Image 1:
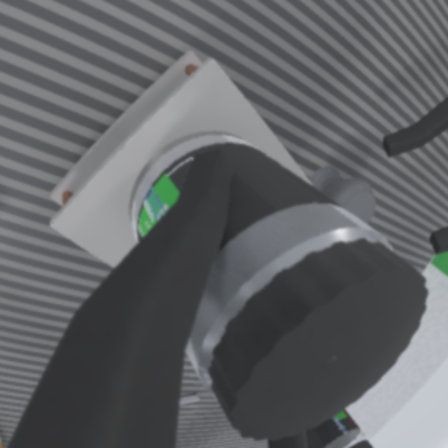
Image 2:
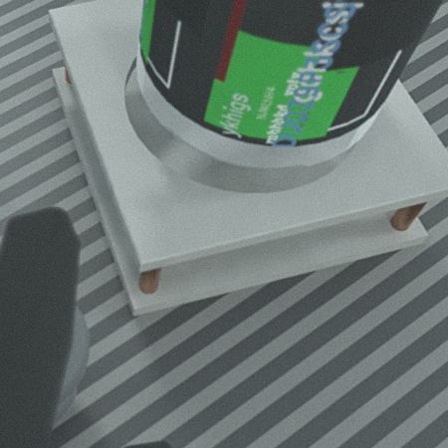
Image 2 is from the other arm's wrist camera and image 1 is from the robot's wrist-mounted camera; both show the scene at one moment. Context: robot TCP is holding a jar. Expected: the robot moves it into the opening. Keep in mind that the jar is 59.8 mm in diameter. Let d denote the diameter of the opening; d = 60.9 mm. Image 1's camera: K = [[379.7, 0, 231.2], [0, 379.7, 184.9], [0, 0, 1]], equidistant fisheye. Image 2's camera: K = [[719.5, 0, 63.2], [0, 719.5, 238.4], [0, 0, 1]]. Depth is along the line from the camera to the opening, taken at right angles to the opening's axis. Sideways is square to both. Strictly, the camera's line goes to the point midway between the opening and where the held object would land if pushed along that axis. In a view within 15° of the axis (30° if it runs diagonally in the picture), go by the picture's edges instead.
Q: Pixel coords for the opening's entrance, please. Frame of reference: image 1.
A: [203, 202]
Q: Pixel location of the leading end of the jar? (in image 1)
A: [206, 207]
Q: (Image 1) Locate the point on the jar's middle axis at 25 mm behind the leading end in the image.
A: [234, 241]
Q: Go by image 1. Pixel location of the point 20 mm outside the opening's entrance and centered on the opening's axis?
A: [222, 228]
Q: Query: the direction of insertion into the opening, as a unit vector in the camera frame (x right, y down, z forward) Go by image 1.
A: [-0.41, -0.43, 0.81]
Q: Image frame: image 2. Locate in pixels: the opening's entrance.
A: [242, 96]
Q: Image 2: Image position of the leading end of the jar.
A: [255, 76]
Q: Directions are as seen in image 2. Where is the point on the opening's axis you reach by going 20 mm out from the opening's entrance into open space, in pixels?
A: [258, 37]
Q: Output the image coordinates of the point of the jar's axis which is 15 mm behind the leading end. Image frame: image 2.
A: [270, 31]
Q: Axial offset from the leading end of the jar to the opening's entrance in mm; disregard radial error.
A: 7.0 mm
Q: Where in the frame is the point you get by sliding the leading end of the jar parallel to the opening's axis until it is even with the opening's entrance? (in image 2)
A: [250, 95]
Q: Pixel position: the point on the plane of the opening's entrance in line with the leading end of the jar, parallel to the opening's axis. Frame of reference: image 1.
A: [200, 199]
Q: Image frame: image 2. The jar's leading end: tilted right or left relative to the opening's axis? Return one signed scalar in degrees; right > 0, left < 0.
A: -1
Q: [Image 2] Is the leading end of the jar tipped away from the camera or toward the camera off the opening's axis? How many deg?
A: 1° away
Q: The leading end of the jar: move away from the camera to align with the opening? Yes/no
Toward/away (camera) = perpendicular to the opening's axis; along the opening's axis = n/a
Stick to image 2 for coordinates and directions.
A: No
